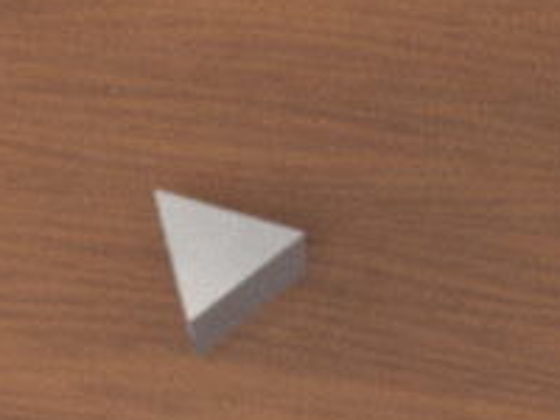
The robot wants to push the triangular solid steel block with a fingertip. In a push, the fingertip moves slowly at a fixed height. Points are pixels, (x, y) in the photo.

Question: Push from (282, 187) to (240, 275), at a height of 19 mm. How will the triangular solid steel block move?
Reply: It slides, and turns clockwise by about 40° (seen from above).
